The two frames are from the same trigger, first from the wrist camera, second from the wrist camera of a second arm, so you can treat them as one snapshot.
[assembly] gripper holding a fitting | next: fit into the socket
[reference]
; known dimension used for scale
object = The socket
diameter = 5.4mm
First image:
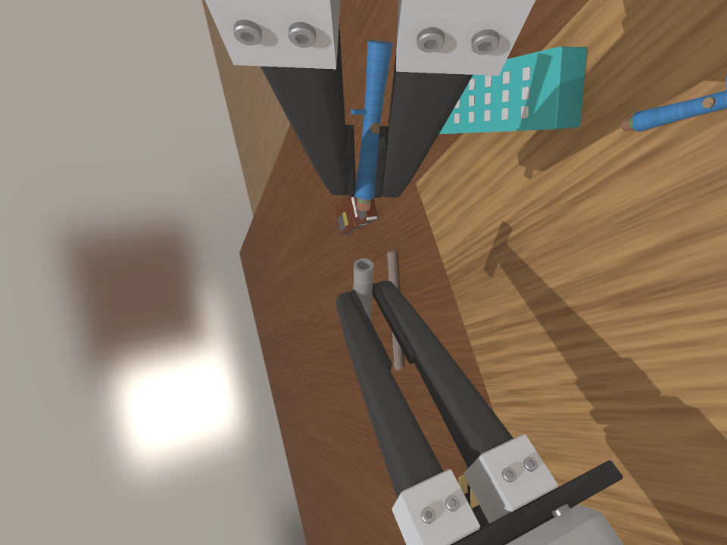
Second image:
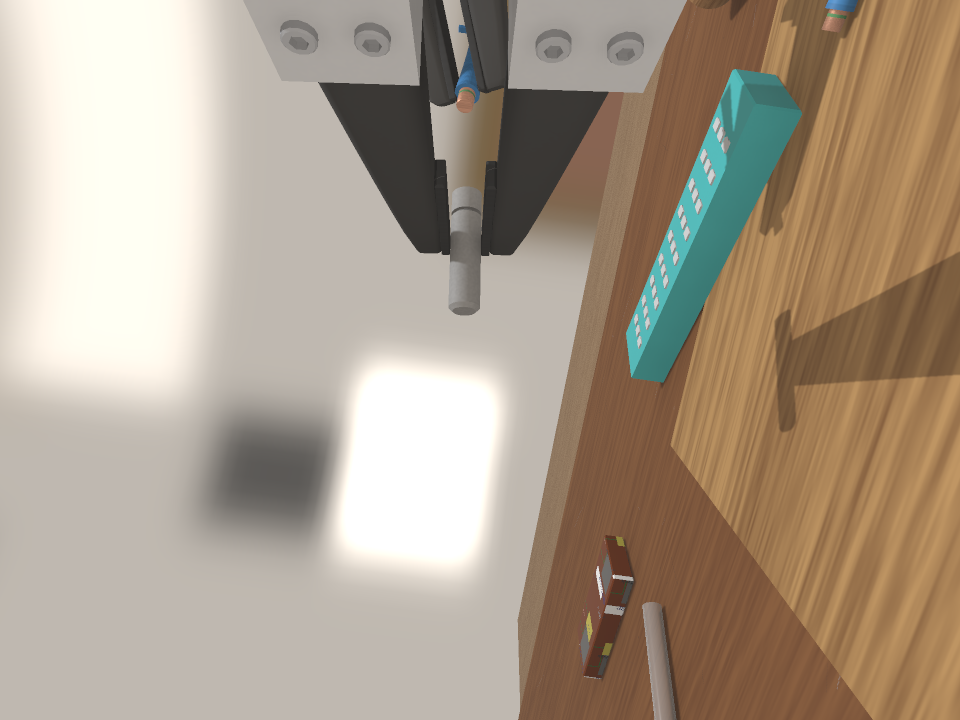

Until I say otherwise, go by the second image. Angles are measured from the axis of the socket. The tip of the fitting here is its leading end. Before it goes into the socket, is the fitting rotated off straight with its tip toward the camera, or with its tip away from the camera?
It's rotated with its tip toward the camera.
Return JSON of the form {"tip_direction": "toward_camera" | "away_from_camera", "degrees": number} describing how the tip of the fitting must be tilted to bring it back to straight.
{"tip_direction": "away_from_camera", "degrees": 8.0}
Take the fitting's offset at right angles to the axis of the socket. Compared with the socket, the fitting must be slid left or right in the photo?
Right
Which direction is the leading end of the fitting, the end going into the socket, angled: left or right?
left
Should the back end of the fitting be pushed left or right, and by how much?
Left, 7.9°
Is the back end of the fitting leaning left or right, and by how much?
Right, 7.9°
